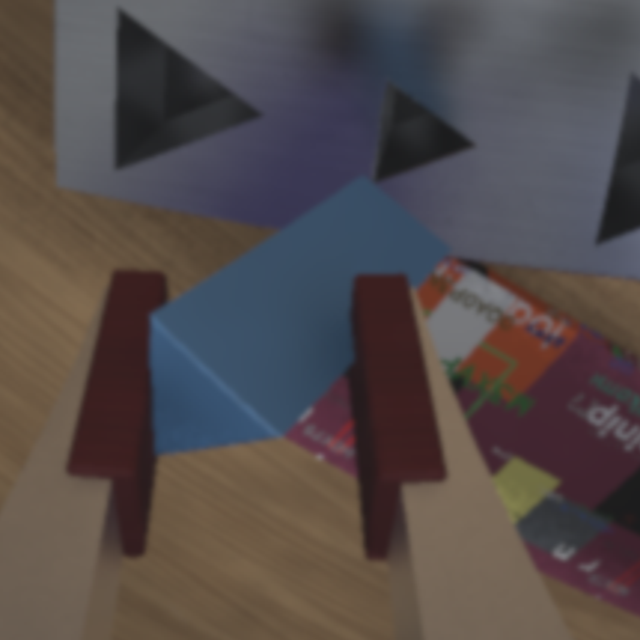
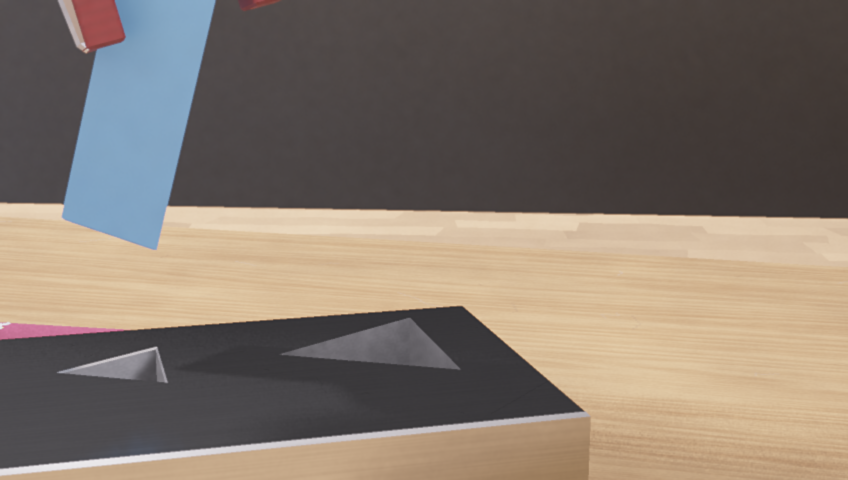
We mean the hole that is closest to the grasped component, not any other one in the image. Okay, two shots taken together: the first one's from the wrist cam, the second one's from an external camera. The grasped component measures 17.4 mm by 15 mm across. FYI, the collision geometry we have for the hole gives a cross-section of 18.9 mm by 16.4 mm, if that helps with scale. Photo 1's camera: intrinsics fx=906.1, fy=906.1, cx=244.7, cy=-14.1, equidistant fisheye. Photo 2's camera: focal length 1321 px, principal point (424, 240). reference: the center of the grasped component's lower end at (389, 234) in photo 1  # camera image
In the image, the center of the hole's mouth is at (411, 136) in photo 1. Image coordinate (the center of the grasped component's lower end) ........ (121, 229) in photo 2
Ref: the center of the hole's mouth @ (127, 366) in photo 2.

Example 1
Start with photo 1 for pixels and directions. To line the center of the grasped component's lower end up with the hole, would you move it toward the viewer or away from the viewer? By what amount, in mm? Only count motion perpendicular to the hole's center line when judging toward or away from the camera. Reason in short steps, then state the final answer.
Photo 1: tip at (389, 234), hole at (411, 136)
Photo 2: tip at (121, 229), hole at (127, 366)
Let g be the gap along the axis, d the offset away from photo 1's camera, and s the offset to the right in photo 1
s ≈ 0.3 mm
In photo 1 it looks 15.1 mm out along the axis: 0.37 g + 0.93 d = 15.1
In photo 2 it looks 23.1 mm out along the axis: 0.95 g + 0.31 d + 0.01 s = 23.1
Solving: g = 21.9 mm, d = 7.5 mm
Answer: 7.5 mm toward

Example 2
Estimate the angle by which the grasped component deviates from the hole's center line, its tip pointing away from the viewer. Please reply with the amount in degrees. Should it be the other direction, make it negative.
5

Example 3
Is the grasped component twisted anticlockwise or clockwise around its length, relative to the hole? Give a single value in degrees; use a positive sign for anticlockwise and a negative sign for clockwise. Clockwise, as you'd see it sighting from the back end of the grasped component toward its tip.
2
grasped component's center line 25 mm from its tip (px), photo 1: (321, 295)
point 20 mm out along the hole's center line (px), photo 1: (399, 185)
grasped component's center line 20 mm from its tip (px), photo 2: (146, 116)
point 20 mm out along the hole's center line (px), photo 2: (121, 250)
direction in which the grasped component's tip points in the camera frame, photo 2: [-0.27, 0.93, 0.25]
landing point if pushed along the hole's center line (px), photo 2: (126, 353)
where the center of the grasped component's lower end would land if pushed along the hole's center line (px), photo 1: (403, 176)

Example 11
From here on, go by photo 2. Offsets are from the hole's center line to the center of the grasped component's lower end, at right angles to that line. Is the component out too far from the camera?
Yes
